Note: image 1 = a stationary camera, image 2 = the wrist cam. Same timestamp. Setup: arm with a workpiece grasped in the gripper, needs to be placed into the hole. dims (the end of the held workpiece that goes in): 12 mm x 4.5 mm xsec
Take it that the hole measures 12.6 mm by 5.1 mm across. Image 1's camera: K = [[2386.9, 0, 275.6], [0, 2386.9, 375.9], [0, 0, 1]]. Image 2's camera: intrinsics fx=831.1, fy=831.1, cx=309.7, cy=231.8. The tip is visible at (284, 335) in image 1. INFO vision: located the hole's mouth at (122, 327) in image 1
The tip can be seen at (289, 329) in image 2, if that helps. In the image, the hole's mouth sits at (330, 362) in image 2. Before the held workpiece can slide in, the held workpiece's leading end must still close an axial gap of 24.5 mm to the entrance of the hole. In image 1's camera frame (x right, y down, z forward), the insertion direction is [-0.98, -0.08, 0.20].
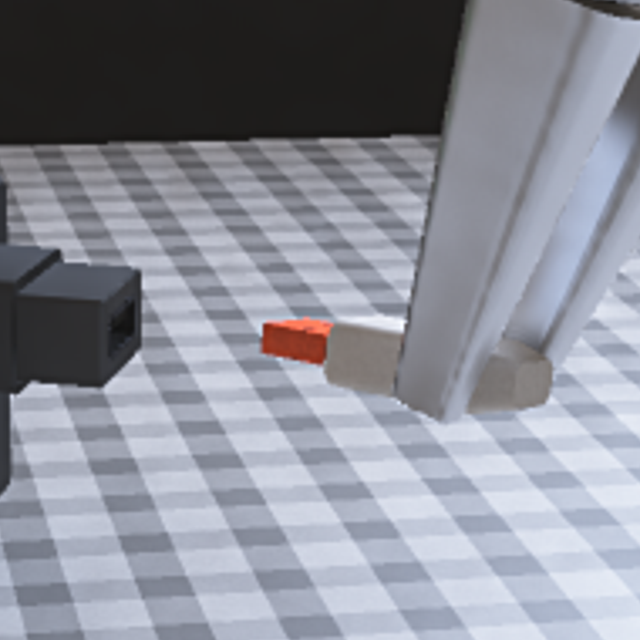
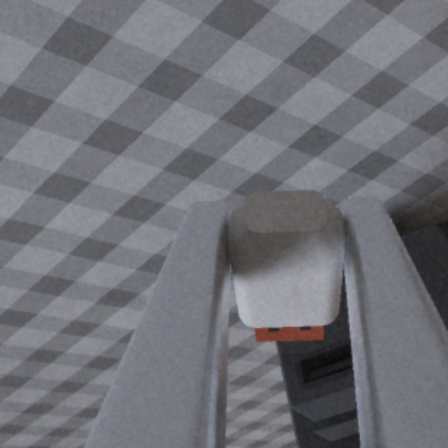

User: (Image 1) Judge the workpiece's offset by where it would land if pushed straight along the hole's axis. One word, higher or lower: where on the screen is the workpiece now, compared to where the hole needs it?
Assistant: higher
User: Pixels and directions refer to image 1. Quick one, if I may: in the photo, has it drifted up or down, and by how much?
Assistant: Up, 1 mm
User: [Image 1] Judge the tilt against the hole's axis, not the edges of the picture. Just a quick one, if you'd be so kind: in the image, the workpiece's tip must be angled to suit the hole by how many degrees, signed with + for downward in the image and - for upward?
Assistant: +5°
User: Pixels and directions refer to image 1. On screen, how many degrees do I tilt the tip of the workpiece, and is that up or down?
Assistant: 5°, down
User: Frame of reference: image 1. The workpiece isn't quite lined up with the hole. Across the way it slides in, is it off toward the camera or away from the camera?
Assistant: toward
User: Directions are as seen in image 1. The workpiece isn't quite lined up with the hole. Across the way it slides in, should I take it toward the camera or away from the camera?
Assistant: away
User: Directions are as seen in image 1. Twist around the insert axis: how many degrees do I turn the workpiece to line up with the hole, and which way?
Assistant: 10°, counterclockwise
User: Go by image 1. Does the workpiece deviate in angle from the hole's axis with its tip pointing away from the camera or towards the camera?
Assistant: away
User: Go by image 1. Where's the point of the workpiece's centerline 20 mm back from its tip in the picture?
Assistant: (402, 358)
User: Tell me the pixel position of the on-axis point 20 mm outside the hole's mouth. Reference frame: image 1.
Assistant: (254, 337)
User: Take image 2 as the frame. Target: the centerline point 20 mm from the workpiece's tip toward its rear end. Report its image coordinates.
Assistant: (287, 279)
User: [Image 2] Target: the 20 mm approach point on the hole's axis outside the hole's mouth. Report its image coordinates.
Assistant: (293, 333)
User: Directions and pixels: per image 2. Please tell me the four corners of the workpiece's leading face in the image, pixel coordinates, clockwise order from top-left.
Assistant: (255, 318), (322, 316), (324, 340), (255, 342)
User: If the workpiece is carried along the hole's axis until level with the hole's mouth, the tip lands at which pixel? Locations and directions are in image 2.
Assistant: (335, 365)
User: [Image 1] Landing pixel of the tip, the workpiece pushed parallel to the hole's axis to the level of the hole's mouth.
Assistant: (120, 322)
